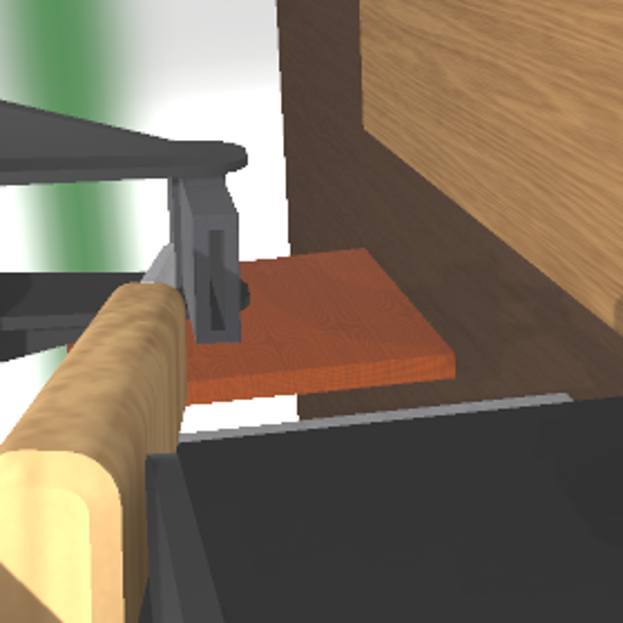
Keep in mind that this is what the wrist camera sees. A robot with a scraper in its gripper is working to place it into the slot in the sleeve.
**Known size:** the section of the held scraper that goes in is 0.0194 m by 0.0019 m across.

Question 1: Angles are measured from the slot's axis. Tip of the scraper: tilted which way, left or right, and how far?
5° to the right
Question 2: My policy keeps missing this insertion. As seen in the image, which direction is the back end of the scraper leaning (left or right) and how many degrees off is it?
Left, 5 degrees
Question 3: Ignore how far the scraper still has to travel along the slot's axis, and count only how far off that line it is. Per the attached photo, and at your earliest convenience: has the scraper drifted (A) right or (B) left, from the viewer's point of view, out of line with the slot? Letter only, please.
B
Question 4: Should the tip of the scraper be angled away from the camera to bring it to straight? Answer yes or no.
no
